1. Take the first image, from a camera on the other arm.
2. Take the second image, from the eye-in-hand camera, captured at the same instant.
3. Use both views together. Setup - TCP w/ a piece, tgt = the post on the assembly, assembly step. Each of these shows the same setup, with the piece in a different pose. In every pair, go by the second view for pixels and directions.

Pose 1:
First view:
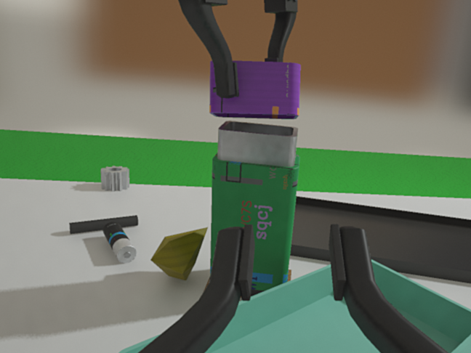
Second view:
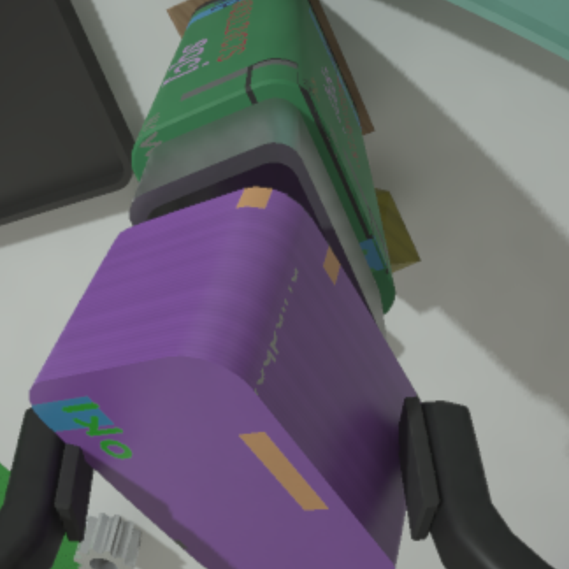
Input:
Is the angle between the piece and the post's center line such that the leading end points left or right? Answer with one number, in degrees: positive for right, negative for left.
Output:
13

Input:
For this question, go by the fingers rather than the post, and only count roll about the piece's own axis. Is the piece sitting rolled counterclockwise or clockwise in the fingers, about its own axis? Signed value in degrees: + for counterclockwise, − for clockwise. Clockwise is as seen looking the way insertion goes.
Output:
31

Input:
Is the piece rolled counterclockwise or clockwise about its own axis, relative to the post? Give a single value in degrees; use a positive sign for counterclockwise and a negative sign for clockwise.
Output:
5

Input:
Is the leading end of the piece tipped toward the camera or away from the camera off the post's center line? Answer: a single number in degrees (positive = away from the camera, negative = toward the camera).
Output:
-11
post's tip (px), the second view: (267, 292)
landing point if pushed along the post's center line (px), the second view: (275, 307)
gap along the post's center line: 7.3 mm

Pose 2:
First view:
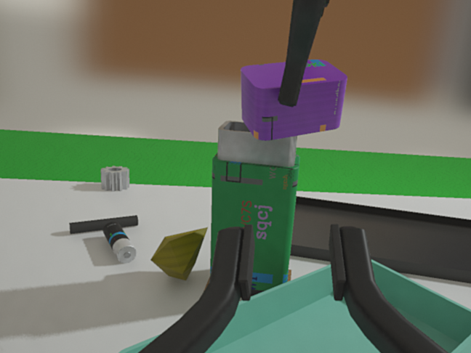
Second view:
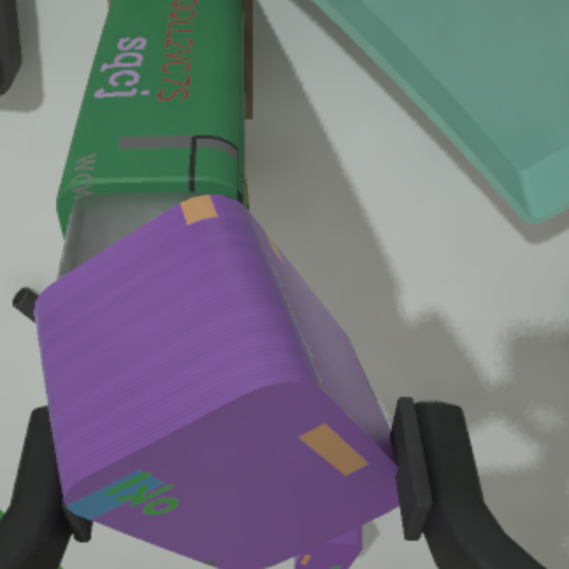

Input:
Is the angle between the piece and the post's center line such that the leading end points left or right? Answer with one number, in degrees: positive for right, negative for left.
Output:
-16

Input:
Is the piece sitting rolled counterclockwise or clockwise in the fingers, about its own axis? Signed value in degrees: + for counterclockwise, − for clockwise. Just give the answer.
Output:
27

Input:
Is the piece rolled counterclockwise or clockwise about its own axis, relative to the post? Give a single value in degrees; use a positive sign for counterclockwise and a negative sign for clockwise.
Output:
27
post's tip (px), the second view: (152, 359)
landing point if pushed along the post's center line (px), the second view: (210, 290)
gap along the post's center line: 8.5 mm

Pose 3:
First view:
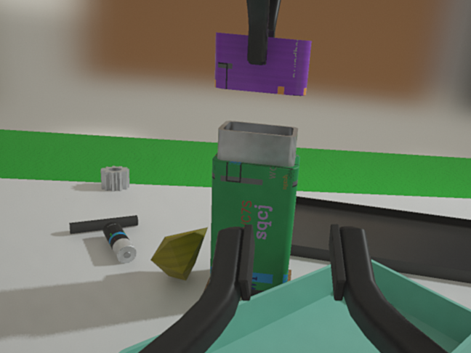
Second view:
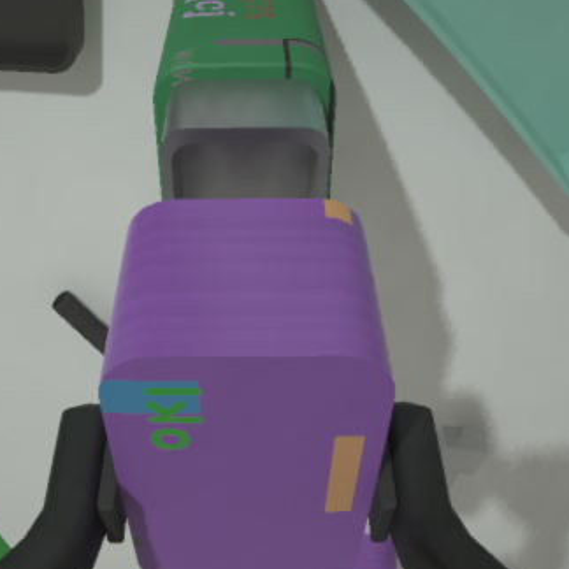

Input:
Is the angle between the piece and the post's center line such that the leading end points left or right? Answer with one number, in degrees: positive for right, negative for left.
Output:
0

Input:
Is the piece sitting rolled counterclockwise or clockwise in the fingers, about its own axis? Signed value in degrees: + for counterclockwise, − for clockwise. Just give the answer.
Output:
0

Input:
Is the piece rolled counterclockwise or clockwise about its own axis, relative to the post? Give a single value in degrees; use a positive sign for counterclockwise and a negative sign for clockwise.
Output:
0

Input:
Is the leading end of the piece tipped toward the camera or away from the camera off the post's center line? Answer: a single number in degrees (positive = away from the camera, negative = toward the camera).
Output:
0
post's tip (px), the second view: (245, 243)
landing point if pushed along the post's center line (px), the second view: (245, 243)
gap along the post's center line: 24.2 mm

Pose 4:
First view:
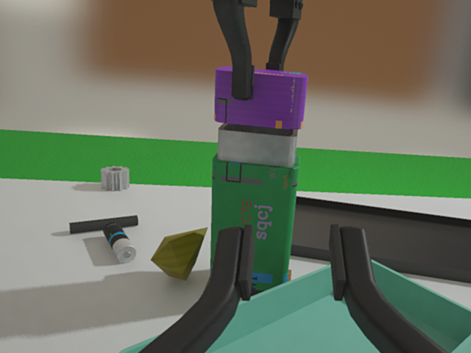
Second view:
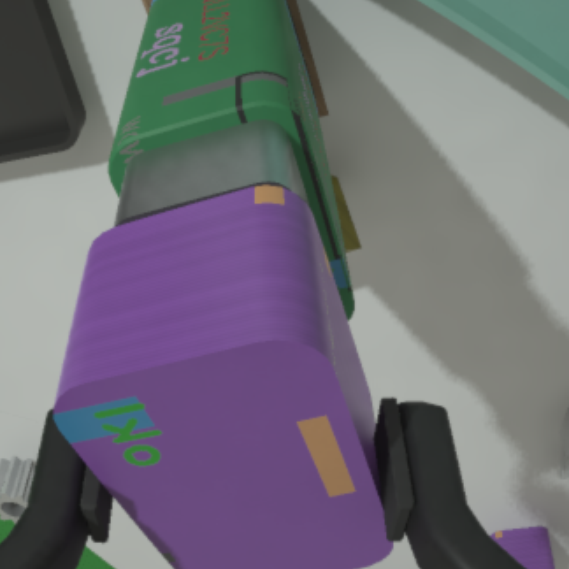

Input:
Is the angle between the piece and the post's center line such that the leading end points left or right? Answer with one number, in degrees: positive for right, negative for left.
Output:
0

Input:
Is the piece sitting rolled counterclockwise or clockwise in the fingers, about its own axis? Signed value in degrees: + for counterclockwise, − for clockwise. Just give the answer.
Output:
18

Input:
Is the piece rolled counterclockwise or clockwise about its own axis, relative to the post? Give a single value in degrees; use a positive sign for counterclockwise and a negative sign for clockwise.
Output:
1

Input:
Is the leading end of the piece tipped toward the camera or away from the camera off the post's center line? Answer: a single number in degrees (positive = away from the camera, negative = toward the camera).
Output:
0
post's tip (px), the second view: (241, 316)
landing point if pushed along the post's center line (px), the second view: (241, 316)
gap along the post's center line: 4.9 mm

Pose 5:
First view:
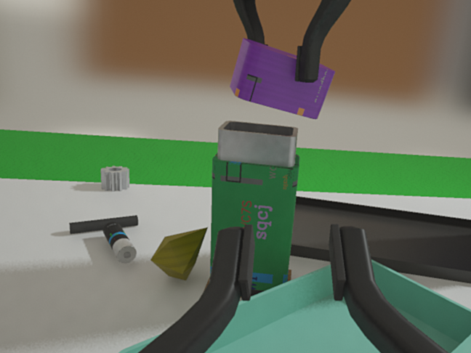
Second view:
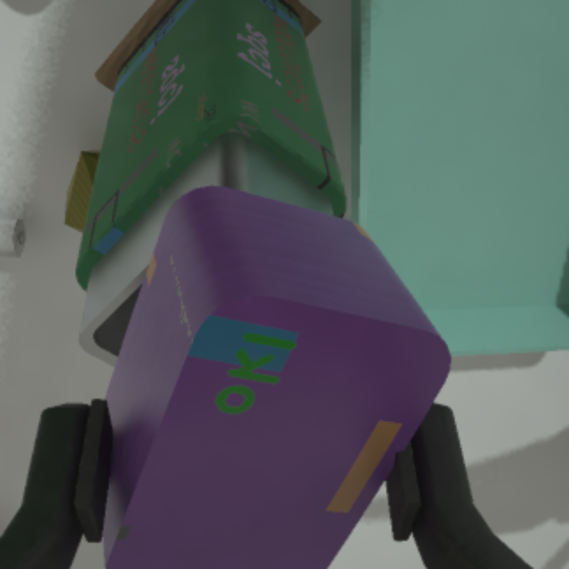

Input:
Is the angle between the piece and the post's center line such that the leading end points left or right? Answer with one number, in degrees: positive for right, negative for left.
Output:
-9

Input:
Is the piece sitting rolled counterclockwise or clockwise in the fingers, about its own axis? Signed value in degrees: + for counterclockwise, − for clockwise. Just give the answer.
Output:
-21

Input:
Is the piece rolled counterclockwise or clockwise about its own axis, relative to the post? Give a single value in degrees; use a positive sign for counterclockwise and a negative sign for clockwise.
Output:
19

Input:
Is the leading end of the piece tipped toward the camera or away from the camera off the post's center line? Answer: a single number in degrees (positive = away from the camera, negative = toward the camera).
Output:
10
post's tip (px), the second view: (205, 307)
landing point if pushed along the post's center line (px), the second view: (226, 280)
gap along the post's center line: 16.5 mm
